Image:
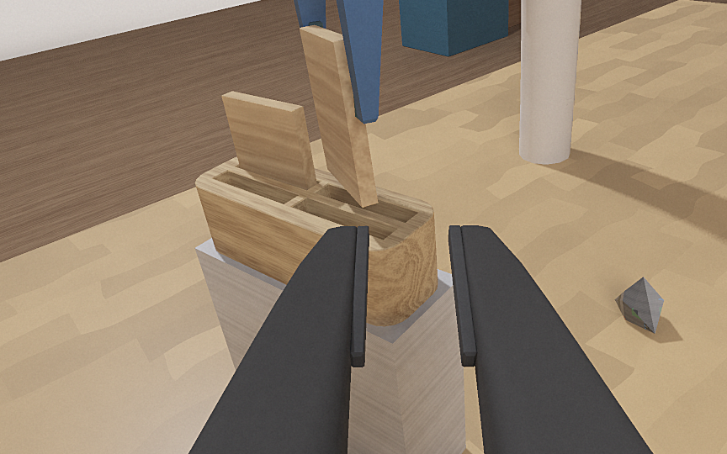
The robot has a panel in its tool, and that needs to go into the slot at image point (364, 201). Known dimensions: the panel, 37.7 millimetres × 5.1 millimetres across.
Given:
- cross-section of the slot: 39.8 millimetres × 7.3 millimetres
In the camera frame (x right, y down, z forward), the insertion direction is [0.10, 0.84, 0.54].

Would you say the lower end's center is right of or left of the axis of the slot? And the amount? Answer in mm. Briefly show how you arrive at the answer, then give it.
Lower end at [350, 185], slot at [364, 201]
Gap along the axis ≈ 8.1 mm
Pushed straight in, it lands at [353, 206]
Its miss has a component of 10.9 px left
Scale that way ≈ 2.99 px/mm
Offset = 10.9 / 2.99 = 3.6 mm
So: left, 3.6 mm
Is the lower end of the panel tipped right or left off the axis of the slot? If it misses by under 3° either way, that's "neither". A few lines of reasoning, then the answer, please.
Lower end at [350, 185]
30 mm back along its center line: [334, 94]
If it were straight, that would be at [337, 96]
The difference has a component of 3.3 px left
At about 3.35 px/mm, that's 3.3 / 3.35 = 1.0 mm
Its tail end leans asin(1.0 / 30) = 2° that way, so its lower end points right
So: neither
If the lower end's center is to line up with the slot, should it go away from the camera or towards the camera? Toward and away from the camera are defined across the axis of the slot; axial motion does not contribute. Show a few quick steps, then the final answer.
Lower end at [350, 185], slot at [364, 201]
Gap along the axis ≈ 8.1 mm
Pushed straight in, it lands at [353, 206]
Its miss has a component of 3.7 px towards the camera
Scale that way ≈ 1.47 px/mm
Offset = 3.7 / 1.47 = 2.5 mm
So: away
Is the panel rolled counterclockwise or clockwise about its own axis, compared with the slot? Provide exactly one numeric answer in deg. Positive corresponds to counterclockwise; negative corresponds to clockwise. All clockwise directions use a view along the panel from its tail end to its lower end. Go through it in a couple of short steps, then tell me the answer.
Across its lower end, its midline runs from [343, 187] to [358, 183]
Matched to the slot, that would run from [345, 188] to [355, 182]
So it's rolled about 30° clockwise
So: -30
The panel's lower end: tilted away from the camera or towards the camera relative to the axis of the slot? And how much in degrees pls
towards, 5°
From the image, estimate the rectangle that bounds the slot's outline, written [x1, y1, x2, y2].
[314, 183, 418, 221]
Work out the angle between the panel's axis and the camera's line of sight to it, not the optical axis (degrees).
67°
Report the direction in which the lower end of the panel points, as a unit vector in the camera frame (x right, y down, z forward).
[0.14, 0.87, 0.47]
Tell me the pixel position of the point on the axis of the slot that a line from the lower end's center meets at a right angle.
[361, 180]
